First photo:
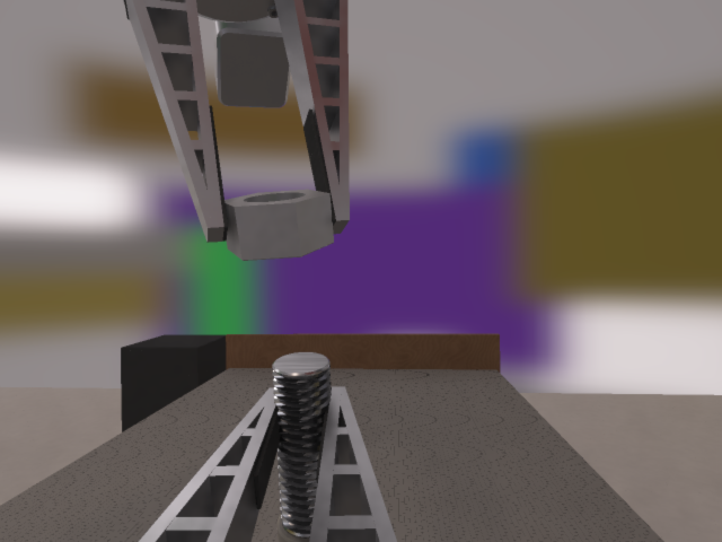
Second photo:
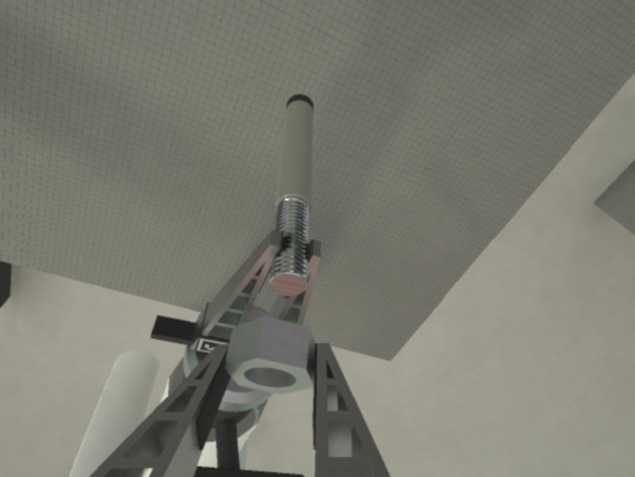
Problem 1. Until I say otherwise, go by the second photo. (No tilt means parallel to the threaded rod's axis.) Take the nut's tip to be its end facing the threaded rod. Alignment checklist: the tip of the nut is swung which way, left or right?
right

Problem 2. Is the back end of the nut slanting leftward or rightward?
It slants leftward.

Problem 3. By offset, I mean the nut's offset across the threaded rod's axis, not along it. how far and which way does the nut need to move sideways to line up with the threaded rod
2.9 mm right

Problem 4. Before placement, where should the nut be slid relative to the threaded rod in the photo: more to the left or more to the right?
It should be slid more to the right.

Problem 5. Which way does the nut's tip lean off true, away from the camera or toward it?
Toward

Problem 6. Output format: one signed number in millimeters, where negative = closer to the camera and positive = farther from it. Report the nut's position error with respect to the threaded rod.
-10.0
